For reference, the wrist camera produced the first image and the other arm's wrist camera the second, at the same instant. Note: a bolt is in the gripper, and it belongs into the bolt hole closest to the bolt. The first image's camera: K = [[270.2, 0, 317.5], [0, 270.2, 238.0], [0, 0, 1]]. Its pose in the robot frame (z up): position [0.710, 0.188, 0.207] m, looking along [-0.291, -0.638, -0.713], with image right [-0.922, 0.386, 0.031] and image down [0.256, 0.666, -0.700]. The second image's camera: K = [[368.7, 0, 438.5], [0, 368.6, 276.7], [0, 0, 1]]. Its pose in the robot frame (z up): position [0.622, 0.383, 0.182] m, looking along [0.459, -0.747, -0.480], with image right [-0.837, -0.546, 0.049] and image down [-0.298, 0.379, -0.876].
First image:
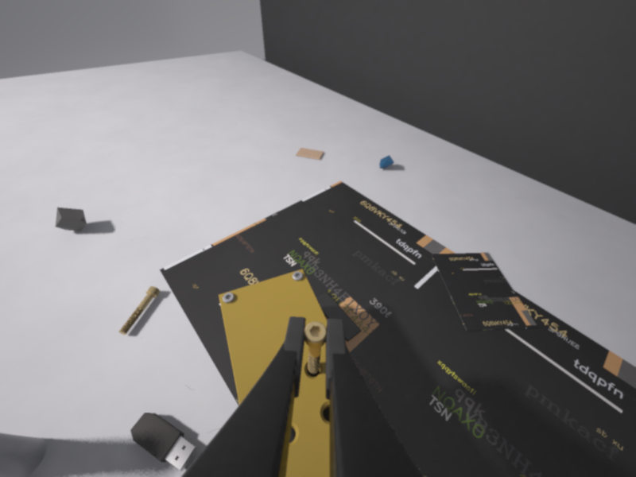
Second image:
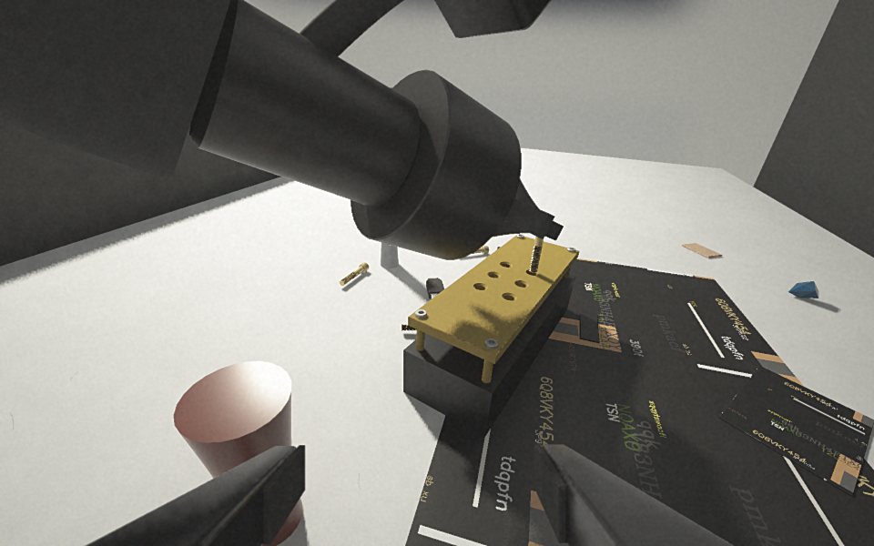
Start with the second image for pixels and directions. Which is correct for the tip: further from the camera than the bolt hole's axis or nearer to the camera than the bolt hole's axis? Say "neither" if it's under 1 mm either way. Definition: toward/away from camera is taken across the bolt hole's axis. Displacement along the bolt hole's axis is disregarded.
neither

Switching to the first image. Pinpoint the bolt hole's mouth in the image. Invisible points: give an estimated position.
[313, 368]

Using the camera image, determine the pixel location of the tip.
[313, 367]

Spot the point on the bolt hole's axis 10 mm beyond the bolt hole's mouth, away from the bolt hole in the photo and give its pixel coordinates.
[314, 361]

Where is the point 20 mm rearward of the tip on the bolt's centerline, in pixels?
[314, 351]

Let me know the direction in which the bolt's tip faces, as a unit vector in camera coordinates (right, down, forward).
[-0.03, 0.70, 0.71]

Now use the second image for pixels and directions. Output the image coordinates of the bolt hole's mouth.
[532, 272]

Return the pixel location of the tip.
[533, 270]

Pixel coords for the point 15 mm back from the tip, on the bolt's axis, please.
[536, 252]

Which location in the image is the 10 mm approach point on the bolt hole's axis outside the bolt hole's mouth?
[534, 260]

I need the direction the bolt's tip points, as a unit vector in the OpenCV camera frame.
[-0.05, 0.88, 0.48]

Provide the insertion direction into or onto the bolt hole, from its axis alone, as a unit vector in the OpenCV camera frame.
[-0.05, 0.88, 0.48]

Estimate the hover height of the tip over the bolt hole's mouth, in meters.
0.0013

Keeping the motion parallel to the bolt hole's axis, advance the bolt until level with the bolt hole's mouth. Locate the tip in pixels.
[532, 272]

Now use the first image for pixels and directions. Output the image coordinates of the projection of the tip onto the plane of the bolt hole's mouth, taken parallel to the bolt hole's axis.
[313, 368]

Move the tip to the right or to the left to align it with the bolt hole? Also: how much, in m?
0.0000 m
